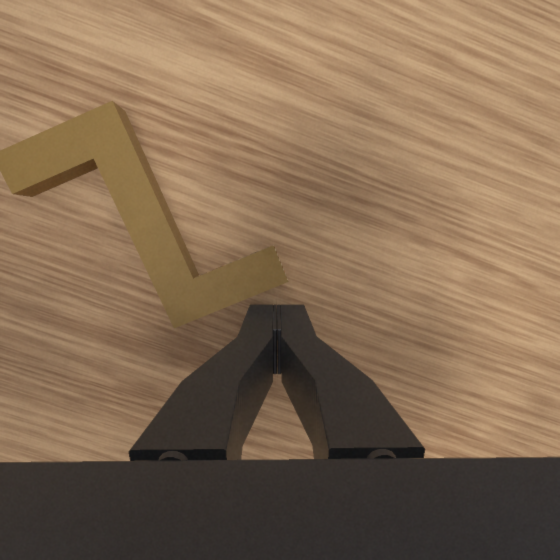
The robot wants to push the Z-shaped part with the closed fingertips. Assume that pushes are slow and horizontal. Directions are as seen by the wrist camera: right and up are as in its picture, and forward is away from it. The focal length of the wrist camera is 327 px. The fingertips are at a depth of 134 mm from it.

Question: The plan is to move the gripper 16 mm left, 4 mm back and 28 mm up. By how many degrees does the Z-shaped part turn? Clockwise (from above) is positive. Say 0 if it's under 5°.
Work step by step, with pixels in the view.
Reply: The push goes from (277, 324) to (237, 256).
In the view, it goes mostly up.
The center of mass is at (149, 220).
The push's line passes right of the center of mass.
Pushing up, right of the center of mass, turns it counterclockwise.
Answer: -10

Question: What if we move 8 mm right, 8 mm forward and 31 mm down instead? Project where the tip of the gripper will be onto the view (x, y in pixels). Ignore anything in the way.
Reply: (296, 394)

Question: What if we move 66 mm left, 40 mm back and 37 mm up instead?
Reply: (46, 216)
